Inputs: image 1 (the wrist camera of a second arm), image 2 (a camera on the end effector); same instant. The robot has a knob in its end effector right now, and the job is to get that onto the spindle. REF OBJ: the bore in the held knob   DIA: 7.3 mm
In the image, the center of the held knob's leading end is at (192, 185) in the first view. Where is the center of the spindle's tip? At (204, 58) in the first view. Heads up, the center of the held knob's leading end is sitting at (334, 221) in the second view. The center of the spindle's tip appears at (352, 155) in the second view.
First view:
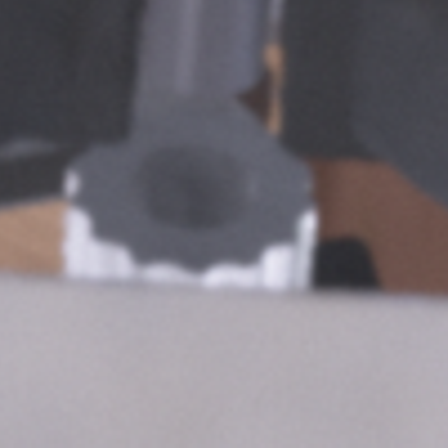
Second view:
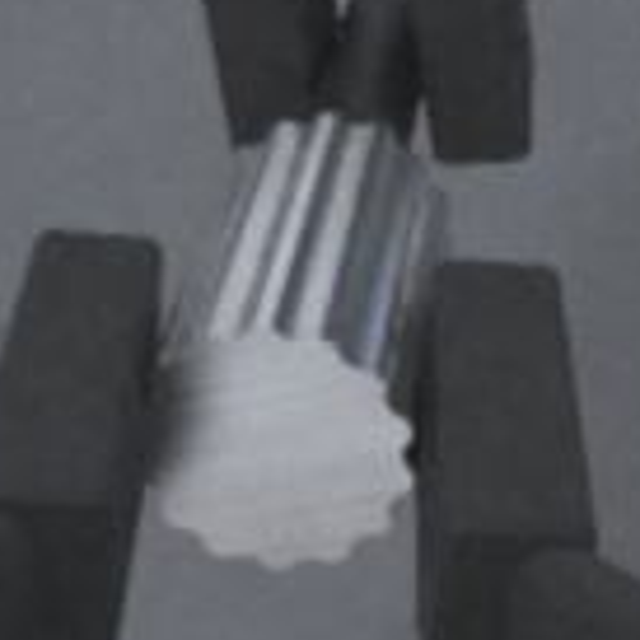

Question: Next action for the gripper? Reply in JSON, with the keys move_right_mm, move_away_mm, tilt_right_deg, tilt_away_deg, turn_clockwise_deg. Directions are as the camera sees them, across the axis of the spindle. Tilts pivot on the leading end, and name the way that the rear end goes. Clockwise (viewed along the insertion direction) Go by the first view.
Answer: {"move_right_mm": 0.0, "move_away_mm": 0.1, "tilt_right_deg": 0, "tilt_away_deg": 0, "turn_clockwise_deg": 0}
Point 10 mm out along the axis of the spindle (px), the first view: (190, 205)
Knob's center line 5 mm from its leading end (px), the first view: (185, 257)
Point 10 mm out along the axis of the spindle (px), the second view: (331, 233)
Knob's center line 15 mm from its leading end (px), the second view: (295, 360)
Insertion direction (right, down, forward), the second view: [0.11, -0.38, 0.92]
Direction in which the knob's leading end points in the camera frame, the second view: [0.11, -0.38, 0.92]
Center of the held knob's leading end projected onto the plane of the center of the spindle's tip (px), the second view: (353, 154)
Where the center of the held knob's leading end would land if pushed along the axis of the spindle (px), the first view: (204, 58)
